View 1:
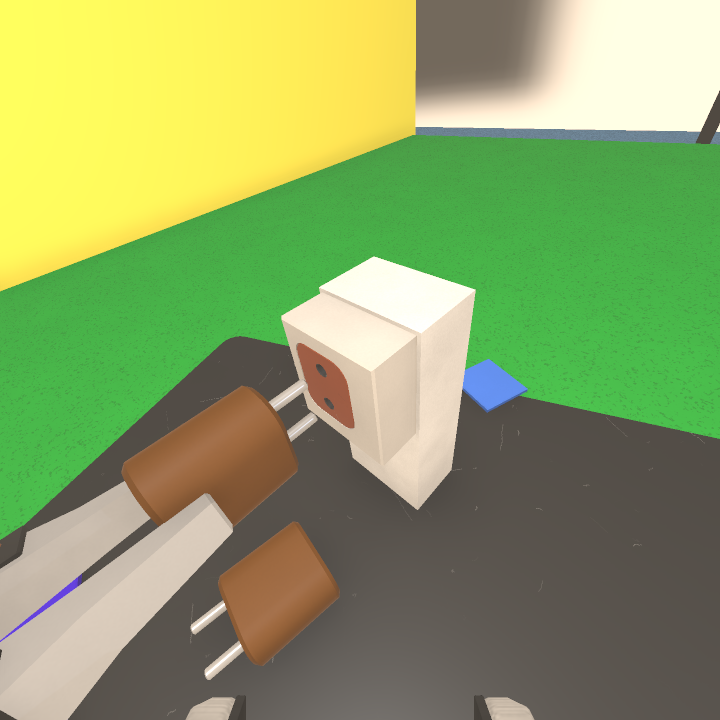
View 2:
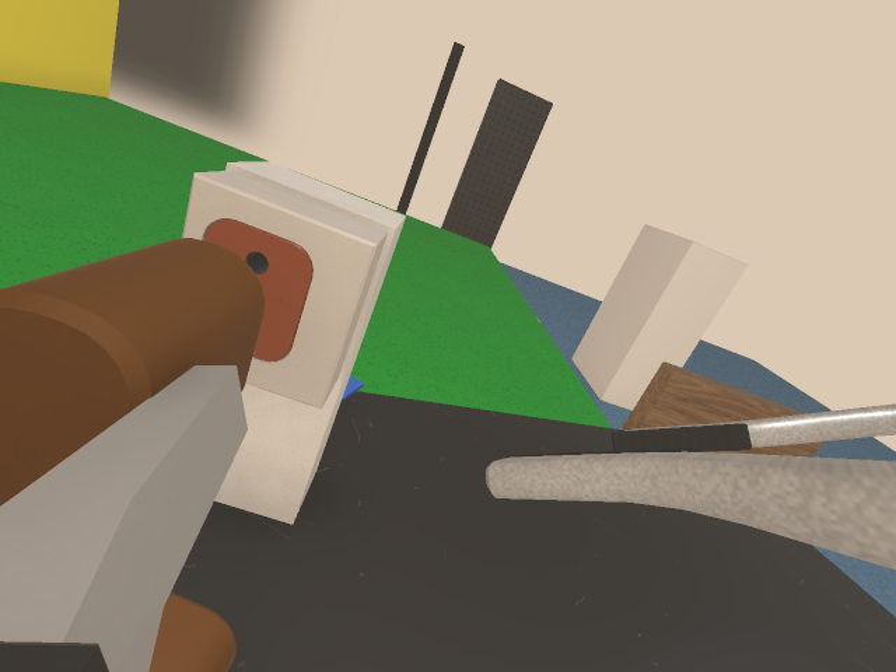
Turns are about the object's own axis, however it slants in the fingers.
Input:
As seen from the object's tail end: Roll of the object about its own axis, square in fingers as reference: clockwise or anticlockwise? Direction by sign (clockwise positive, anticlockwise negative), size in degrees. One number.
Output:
+21.1
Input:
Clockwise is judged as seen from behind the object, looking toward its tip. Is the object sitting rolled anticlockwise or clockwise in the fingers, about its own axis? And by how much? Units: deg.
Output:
21.1° clockwise
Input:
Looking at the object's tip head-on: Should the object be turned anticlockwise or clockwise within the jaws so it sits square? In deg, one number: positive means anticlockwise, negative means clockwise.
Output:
-21.1
